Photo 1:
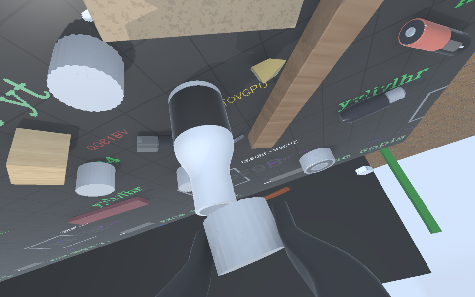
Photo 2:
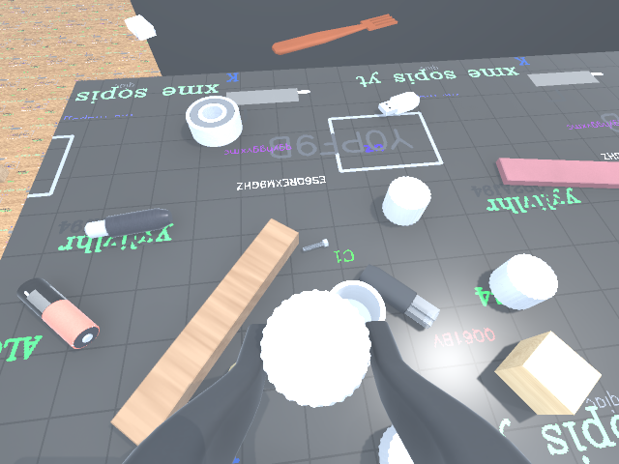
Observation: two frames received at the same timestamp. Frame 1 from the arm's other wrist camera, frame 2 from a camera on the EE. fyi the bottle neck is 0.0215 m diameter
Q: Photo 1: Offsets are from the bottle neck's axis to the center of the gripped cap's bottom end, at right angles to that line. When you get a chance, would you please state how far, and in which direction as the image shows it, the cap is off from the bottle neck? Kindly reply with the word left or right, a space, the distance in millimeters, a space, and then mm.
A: right 8 mm
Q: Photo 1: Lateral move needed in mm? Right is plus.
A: -8 mm
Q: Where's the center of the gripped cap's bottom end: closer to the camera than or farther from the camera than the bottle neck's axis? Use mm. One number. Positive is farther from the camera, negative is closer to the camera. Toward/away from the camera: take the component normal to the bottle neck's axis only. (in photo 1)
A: -19
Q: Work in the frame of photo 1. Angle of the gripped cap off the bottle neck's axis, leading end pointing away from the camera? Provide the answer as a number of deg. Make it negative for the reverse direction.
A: 3
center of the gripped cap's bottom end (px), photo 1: (235, 212)
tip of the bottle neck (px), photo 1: (216, 209)
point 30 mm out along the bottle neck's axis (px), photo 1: (229, 275)
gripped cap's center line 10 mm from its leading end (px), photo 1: (243, 235)
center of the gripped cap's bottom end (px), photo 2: (321, 354)
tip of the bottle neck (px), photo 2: (355, 308)
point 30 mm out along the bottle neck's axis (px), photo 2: (371, 276)
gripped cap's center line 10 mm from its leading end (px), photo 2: (318, 349)
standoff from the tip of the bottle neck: 7 mm
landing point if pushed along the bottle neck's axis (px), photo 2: (320, 357)
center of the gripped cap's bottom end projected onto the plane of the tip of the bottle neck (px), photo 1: (231, 195)
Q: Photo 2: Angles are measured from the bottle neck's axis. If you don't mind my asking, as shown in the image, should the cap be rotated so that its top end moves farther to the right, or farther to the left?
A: Its top end should move 8° farther to the right.
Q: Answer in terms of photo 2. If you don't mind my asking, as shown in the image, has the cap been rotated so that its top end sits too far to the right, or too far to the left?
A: Its top end sits 8° too far to the left.
